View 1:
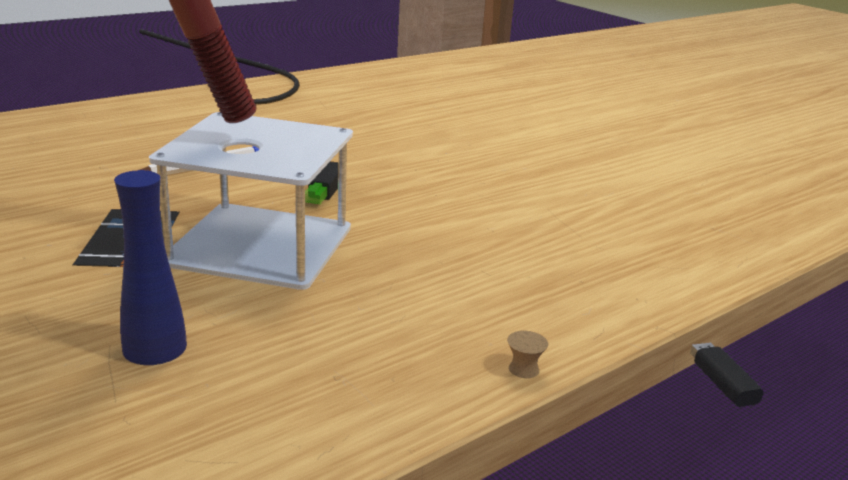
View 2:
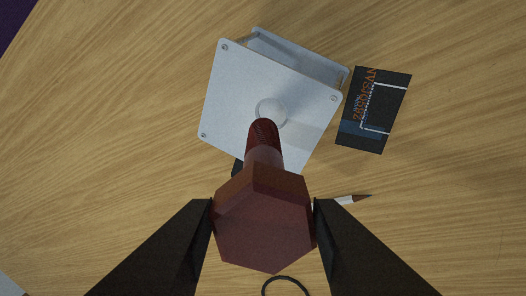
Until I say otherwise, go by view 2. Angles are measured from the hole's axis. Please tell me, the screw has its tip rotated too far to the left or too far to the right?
Too far to the left.

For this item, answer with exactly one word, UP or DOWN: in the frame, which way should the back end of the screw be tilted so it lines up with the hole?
DOWN

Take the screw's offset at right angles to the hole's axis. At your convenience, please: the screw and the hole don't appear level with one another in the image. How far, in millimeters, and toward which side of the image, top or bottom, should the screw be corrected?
Toward the top, 5.5 mm

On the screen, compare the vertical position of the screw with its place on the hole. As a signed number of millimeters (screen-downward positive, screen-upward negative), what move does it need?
-5.5 mm

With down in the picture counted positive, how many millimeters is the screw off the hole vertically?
5.5 mm
